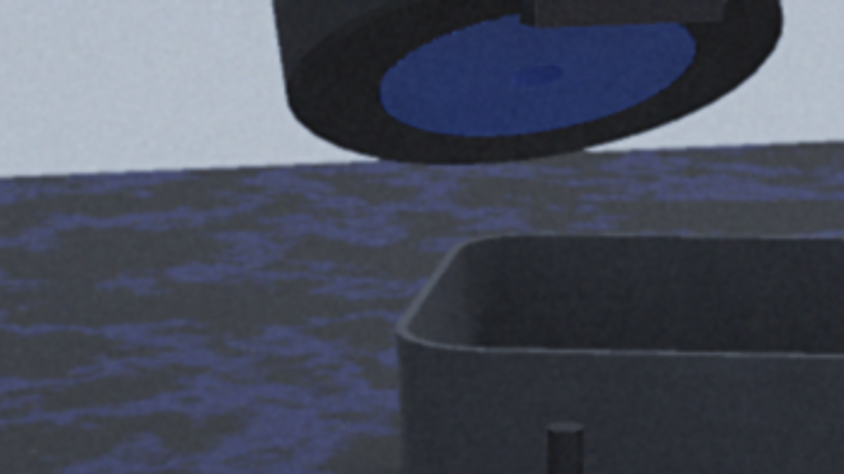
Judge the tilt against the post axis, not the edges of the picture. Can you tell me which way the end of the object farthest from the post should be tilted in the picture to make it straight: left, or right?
Right
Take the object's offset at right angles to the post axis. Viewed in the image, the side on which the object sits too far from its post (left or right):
Left
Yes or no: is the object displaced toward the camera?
Yes
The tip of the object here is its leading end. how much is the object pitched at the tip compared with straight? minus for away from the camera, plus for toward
+28°
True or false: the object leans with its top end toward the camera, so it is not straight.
False
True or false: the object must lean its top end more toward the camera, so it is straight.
True
